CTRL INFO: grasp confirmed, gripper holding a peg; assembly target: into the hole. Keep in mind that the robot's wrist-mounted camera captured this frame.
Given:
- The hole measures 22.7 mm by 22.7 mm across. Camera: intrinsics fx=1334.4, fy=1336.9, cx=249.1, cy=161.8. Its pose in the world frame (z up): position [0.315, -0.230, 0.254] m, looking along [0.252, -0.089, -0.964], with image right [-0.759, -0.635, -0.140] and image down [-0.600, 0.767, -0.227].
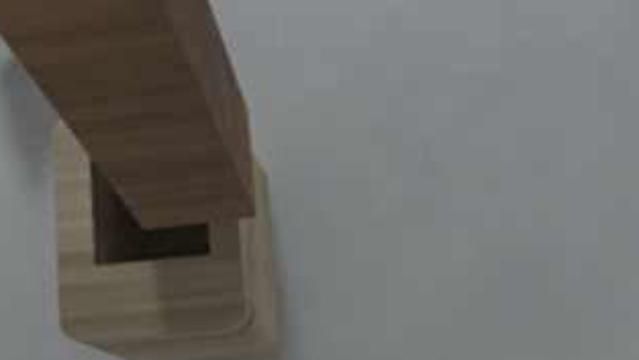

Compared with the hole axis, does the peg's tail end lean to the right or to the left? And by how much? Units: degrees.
1° right
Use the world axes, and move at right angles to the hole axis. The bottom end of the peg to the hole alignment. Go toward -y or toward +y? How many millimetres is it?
10.5 mm +y
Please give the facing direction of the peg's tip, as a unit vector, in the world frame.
[-0.05, 0.08, -1.00]
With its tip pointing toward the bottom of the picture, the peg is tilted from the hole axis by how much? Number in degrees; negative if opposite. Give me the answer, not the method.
5
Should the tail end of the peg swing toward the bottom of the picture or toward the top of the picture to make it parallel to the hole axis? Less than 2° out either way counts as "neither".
Down
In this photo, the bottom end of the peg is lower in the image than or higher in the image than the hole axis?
Higher
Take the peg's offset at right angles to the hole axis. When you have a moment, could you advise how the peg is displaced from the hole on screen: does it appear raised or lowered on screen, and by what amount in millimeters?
Raised, 5.1 mm
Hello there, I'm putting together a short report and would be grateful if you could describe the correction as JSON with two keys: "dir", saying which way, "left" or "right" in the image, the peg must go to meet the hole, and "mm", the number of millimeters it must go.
{"dir": "left", "mm": 10.2}
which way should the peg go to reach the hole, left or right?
left
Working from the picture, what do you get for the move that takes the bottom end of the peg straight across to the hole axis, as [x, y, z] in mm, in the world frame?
[4.6, 10.5, 0.0]
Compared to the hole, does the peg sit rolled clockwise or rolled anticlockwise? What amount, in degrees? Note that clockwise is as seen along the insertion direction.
1° anticlockwise
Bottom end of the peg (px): (196, 169)
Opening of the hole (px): (148, 202)
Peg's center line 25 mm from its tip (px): (172, 123)
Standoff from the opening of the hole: 5.3 mm
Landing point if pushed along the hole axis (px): (201, 175)
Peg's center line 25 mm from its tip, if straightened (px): (170, 136)
